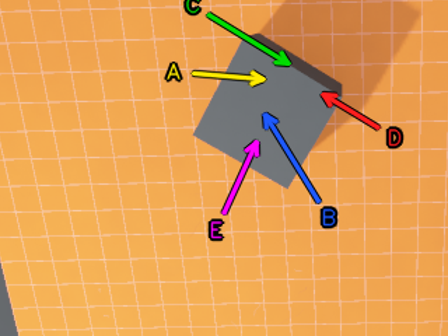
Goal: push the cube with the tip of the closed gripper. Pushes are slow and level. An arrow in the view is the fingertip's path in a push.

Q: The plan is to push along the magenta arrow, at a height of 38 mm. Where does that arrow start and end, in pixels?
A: From (224, 212) to (256, 142)

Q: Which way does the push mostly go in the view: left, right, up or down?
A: up

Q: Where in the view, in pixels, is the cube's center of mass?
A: (272, 107)

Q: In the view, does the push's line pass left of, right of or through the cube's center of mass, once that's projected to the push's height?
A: Through it

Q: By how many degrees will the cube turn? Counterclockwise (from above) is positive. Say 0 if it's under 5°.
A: 0
